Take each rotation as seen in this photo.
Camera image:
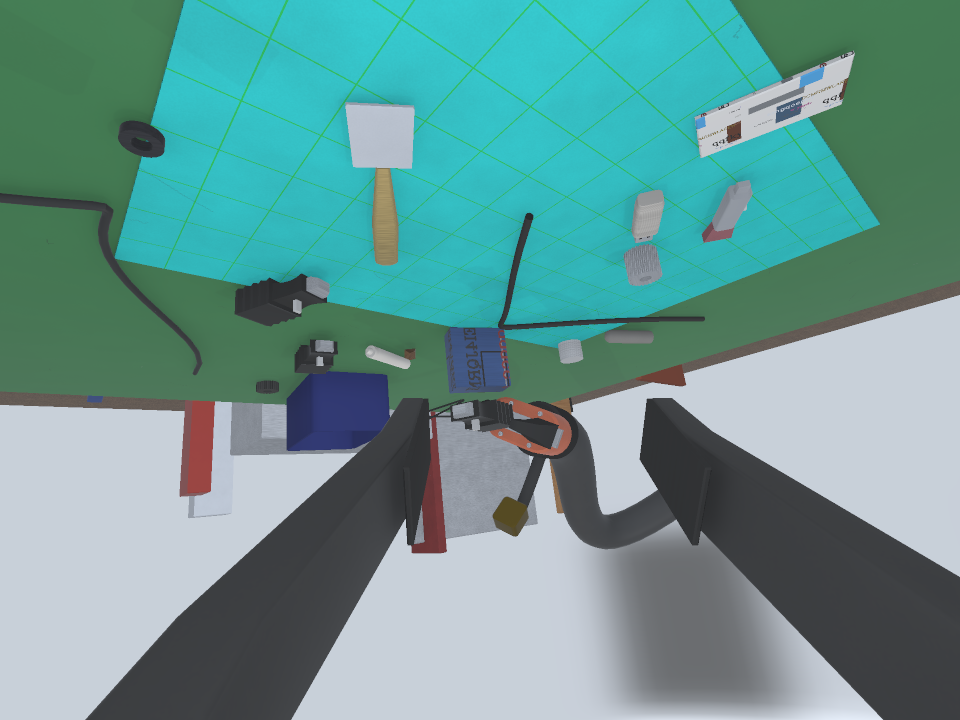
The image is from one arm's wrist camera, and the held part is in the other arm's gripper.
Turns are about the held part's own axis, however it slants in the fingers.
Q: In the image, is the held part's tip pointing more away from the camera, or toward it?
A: Toward

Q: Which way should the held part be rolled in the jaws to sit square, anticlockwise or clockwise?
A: Clockwise

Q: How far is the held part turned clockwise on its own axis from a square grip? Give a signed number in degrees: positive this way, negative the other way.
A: -29
